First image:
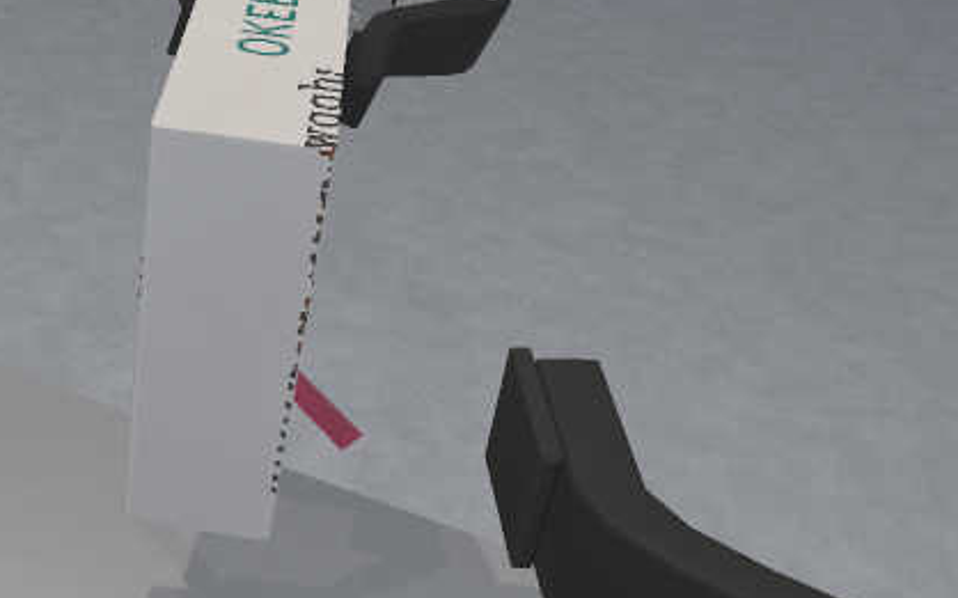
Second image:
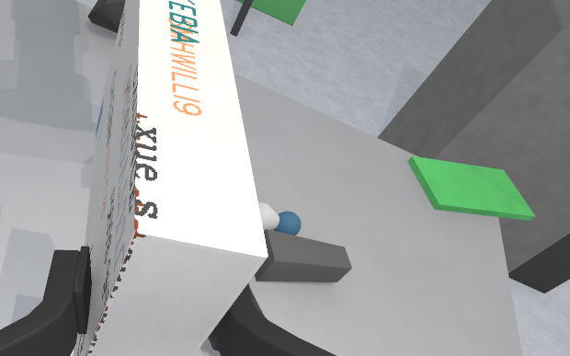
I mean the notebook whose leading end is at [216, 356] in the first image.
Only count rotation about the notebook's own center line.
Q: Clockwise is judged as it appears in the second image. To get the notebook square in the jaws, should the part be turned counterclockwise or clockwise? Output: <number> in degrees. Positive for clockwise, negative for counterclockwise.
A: -14.9
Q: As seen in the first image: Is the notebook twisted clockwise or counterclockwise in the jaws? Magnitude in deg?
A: counterclockwise, 14.9°
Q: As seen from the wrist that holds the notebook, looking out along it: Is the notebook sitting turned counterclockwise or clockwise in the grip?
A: clockwise
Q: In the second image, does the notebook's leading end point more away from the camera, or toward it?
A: away
